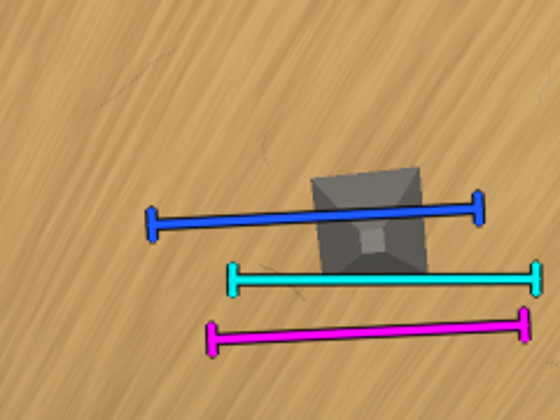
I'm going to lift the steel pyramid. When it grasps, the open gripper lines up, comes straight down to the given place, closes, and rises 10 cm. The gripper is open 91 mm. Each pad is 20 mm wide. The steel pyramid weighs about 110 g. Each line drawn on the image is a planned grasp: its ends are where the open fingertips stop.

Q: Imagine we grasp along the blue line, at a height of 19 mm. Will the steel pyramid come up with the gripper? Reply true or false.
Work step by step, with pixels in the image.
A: Open fingertips: (152, 224) and (478, 208)
Way in: clear.
The fingers overlap it by 14 mm from their tips.
Width at the pads: 17 mm
Once gripped, the pads press on it about 20° from head-on.
Weight: about 110 g
Center of mass: (370, 230), 3 mm horizontally from the middle of where it's gripped
The pads can hold that.
Answer: true
